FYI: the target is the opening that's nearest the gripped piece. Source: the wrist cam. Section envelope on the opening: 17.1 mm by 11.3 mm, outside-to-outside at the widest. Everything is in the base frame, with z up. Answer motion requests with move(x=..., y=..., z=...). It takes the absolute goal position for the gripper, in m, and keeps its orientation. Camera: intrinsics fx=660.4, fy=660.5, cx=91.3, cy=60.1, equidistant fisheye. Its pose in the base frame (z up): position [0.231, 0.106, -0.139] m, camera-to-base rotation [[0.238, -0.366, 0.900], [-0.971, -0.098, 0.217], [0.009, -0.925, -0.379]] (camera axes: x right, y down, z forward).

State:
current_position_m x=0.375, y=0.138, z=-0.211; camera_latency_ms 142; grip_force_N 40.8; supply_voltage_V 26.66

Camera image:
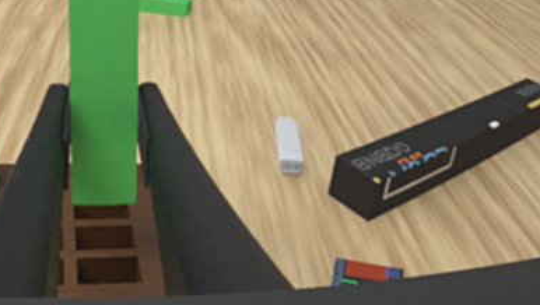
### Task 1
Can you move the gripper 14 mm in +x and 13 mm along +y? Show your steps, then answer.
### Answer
Now at x=0.375, y=0.138, z=-0.211
Move by x=0.014, y=0.013, z=0.000
x: 0.375 + 0.014 = 0.389
y: 0.138 + 0.013 = 0.151
z: -0.211 + 0.000 = -0.211
Final answer: move(x=0.389, y=0.151, z=-0.211)
